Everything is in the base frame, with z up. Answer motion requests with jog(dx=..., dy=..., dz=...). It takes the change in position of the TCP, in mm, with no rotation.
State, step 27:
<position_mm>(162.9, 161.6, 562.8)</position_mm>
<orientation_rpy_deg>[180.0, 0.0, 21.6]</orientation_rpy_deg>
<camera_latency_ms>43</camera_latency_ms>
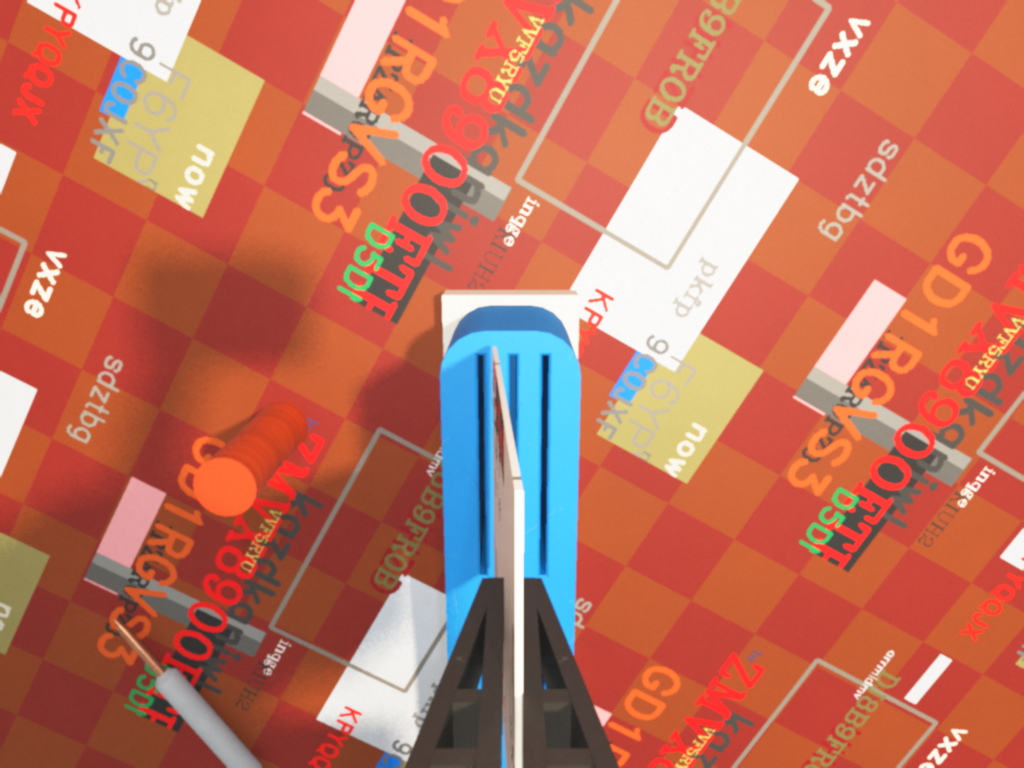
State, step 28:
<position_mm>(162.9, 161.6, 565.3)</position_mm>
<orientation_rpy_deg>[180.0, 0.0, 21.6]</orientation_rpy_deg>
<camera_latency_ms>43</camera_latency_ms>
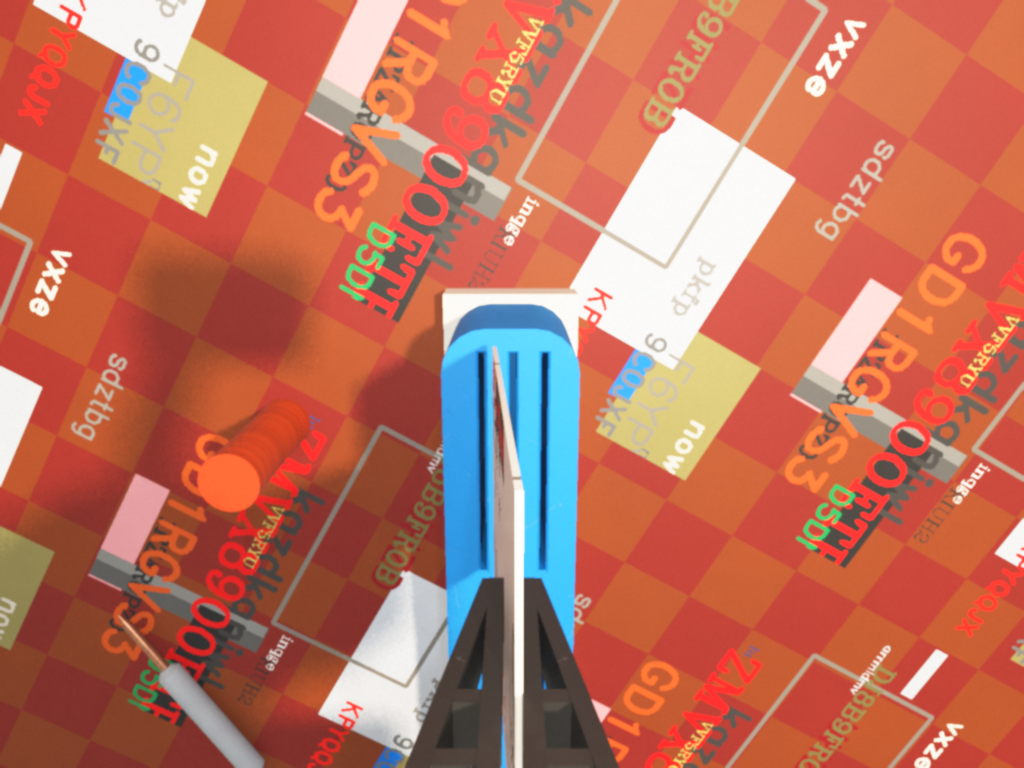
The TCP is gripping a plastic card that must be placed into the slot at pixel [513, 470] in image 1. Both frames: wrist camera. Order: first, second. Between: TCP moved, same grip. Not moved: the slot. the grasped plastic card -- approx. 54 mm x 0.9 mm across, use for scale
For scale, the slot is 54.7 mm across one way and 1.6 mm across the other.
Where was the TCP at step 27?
(162.9, 161.6, 562.8)
